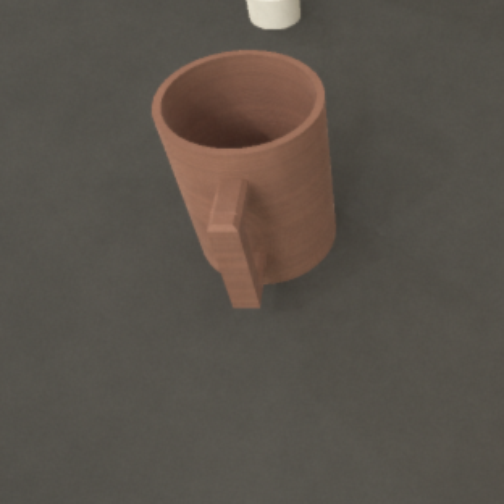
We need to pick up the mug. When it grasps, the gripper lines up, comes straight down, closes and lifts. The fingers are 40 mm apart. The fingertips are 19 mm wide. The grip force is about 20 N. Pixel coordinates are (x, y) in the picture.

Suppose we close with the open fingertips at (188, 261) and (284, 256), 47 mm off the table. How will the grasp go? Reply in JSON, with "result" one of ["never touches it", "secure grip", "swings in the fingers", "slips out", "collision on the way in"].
{"result": "secure grip"}
